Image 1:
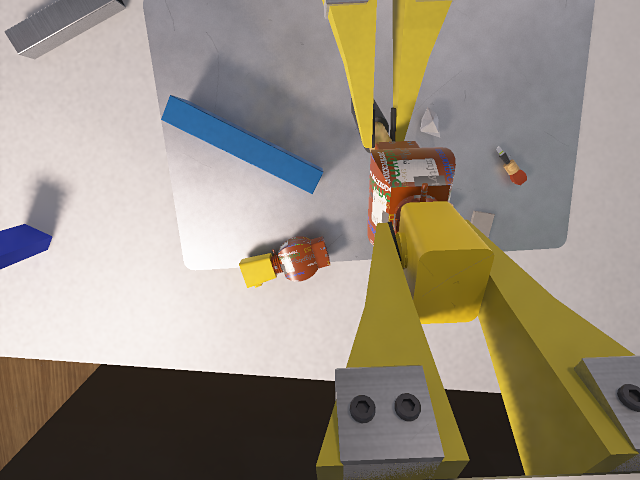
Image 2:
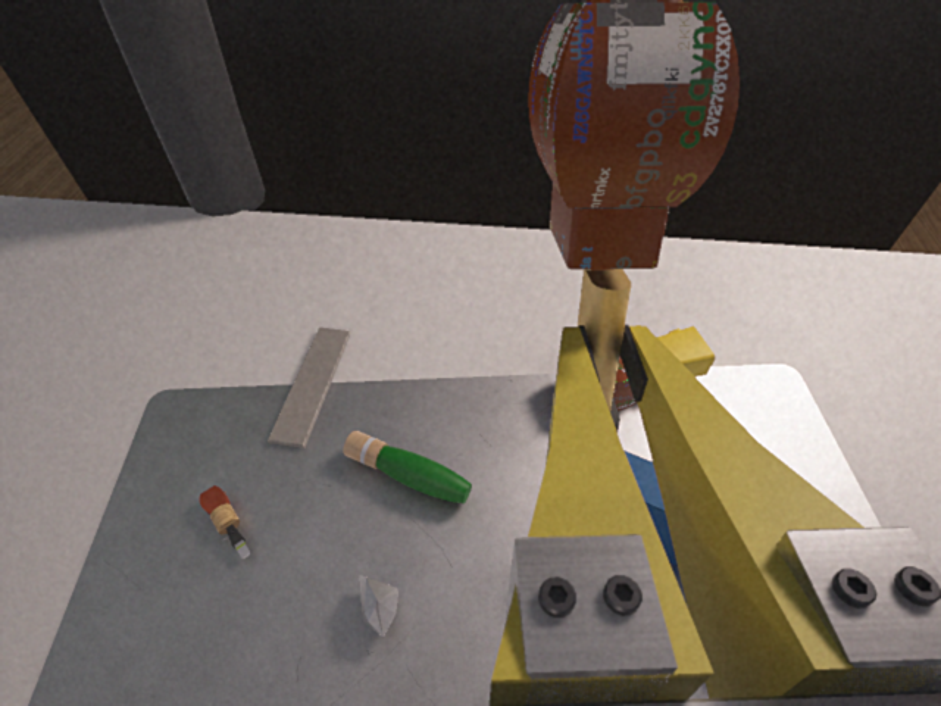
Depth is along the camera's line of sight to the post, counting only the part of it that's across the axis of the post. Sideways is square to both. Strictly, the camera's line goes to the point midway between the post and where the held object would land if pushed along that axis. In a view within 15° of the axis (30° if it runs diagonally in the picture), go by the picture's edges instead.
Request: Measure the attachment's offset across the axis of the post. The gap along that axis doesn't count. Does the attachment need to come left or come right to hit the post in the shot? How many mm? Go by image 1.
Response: Left, 1.2 mm

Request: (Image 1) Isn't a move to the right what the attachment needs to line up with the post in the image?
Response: No

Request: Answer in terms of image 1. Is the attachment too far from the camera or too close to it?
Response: Too far from the camera, by 2.3 mm.
